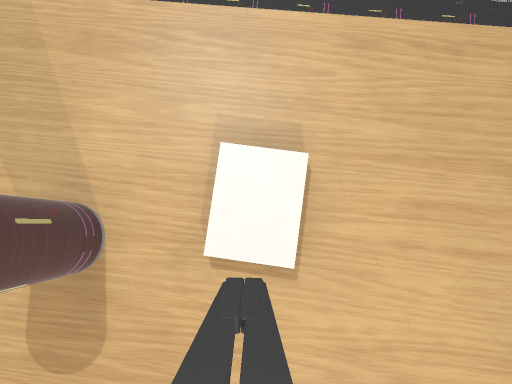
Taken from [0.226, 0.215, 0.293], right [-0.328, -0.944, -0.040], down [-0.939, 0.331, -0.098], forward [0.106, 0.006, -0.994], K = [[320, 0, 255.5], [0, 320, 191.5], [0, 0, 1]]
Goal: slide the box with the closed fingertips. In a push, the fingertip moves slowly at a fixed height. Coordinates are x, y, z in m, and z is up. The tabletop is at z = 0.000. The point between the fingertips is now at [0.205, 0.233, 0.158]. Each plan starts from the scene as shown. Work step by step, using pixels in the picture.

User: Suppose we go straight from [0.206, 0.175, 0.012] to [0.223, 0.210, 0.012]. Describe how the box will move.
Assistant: Center of mass: [257, 204]
Path: [319, 229] to [275, 224]
Looking along the push, its line passes 0.015 m left of the center of mass.
Pushing on the left turns it clockwise.
Answer: It slides, and turns clockwise by about 15° (seen from above).

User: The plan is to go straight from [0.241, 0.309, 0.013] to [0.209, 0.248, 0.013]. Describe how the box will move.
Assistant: Center of mass: [257, 204]
Path: [161, 242] to [239, 253]
Looking along the push, its line passes 0.044 m right of the center of mass.
Pushing on the right turns it counterclockwise.
Answer: It slides, and turns counterclockwise by about 25° (seen from above).

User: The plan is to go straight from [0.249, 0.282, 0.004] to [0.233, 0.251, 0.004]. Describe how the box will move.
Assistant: Center of mass: [257, 204]
Path: [189, 223] to [228, 229]
Looking along the push, its line passes 0.025 m right of the center of mass.
Pushing on the right turns it counterclockwise.
Answer: It slides, and turns counterclockwise by about 20° (seen from above).
